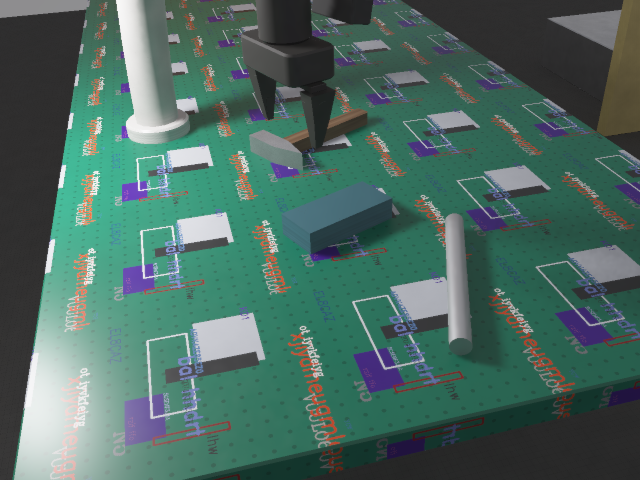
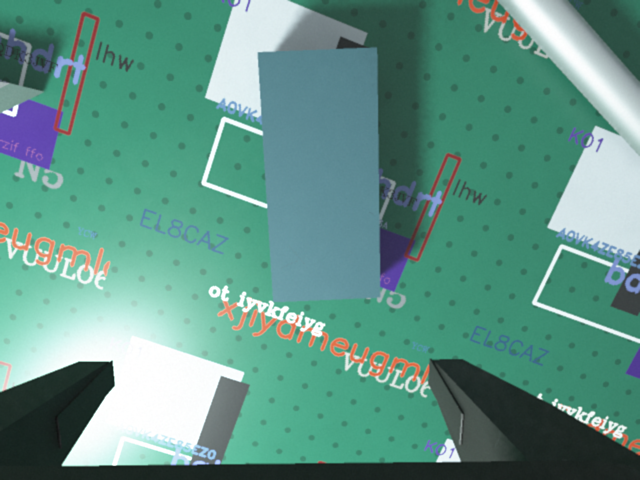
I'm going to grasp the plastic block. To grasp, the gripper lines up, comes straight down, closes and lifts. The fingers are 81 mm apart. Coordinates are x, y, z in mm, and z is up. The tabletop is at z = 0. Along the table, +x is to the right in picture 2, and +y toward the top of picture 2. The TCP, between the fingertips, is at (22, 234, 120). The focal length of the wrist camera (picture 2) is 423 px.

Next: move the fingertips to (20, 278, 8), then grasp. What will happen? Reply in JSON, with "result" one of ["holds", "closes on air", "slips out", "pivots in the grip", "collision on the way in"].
{"result": "collision on the way in"}

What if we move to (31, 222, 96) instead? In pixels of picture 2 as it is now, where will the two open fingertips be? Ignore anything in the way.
(180, 366) and (433, 364)

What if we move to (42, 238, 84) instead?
(220, 307) and (457, 307)

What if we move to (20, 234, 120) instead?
(106, 373) and (420, 371)

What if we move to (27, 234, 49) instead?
(202, 288) and (393, 288)

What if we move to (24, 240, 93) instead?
(157, 309) and (411, 308)

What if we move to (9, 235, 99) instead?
(102, 333) and (368, 332)

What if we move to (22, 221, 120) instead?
(119, 416) and (426, 414)
